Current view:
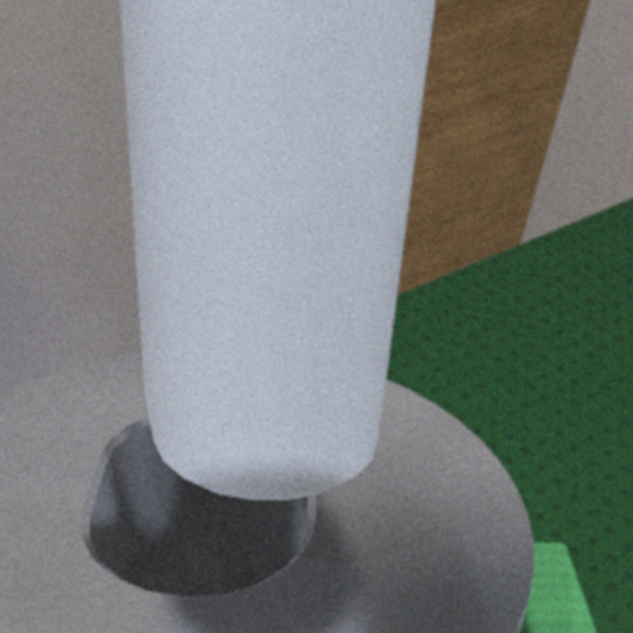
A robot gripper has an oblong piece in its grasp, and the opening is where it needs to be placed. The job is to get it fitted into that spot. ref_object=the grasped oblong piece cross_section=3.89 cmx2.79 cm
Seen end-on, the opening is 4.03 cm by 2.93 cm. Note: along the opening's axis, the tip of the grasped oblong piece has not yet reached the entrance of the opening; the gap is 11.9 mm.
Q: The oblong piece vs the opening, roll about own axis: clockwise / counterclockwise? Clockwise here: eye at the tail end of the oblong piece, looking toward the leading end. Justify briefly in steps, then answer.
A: Across its leading end, its midline runs from (158, 423) to (349, 406)
Matched to the opening, that would run from (159, 410) to (353, 418)
So it's rolled about 14° counterclockwise
Answer: counterclockwise
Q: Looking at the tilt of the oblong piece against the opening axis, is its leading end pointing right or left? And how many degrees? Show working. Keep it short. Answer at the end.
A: Leading end at (256, 414)
30 mm back along its center line: (262, 184)
If it were straight, that would be at (257, 185)
The difference has a component of 5.5 px right
At about 9.09 px/mm, that's 5.5 / 9.09 = 0.6 mm
Its tail end leans asin(0.6 / 30) = 1° that way, so its leading end points left
Answer: left, 1°
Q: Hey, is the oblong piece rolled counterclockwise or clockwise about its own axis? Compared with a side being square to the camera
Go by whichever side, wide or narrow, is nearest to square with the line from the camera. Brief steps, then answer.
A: Across its leading end, its midline runs from (158, 423) to (349, 406)
Square to the camera, that would run from (158, 411) to (353, 417)
So it's rolled about 12° counterclockwise
Answer: counterclockwise
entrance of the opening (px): (202, 487)
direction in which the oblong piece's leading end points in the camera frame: [-0.02, 0.80, 0.60]
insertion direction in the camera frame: [0.00, 0.79, 0.61]
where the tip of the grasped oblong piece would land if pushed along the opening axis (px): (255, 486)
